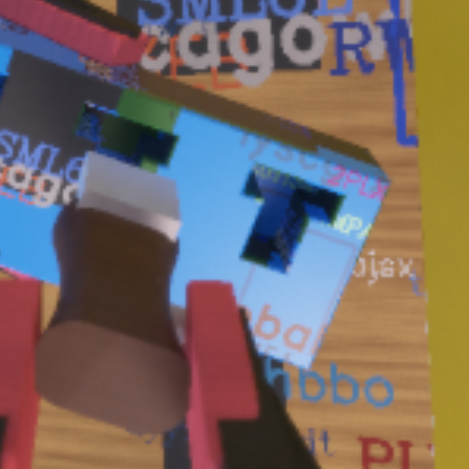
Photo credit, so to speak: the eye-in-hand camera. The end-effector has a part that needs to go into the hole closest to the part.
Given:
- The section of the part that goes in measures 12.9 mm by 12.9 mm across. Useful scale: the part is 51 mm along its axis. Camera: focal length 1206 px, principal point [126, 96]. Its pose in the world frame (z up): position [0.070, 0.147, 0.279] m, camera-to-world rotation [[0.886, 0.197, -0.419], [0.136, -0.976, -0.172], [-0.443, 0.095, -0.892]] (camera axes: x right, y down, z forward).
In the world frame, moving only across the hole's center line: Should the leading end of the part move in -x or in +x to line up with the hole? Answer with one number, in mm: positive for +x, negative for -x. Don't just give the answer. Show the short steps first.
Move right ≈ -0.3 mm, along [0.89, 0.12, -0.45]
Move away from the camera ≈ -2.7 mm, along [0.08, -0.99, -0.12]
x: -0.3 × 0.89 + -2.7 × 0.08 = -0.5 mm
So: -0.5

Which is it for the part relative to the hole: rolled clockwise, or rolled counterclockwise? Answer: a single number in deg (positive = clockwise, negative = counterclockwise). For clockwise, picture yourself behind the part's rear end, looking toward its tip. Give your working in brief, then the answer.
Across its tip, its midline runs from [75, 191] to [157, 220]
Matched to the hole, that would run from [75, 191] to [157, 220]
So it's rolled about 0°
So: 0

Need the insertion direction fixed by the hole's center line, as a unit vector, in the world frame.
[-0.46, 0.07, -0.89]

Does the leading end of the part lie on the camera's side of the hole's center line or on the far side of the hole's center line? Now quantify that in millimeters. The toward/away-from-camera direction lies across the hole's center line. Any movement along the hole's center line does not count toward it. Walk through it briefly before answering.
Tip at [116, 205], hole at [115, 164]
Gap along the axis ≈ 10.4 mm
Pushed straight in, it lands at [116, 182]
Its miss has a component of 17.5 px away from the camera
Scale that way ≈ 6.46 px/mm
Offset = 17.5 / 6.46 = 2.7 mm
So: 2.7 mm to the far side

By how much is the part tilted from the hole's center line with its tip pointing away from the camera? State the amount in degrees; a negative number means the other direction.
0

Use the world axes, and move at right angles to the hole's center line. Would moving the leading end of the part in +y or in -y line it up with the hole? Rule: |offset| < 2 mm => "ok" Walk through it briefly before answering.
Move right ≈ -0.3 mm, along [0.89, 0.12, -0.45]
Move away from the camera ≈ -2.7 mm, along [0.08, -0.99, -0.12]
y: -0.3 × 0.12 + -2.7 × -0.99 = 2.6 mm
So: +y

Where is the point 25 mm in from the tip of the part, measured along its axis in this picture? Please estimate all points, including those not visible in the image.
[115, 275]

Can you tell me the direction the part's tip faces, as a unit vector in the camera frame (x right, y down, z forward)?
[0.00, -0.24, 0.97]
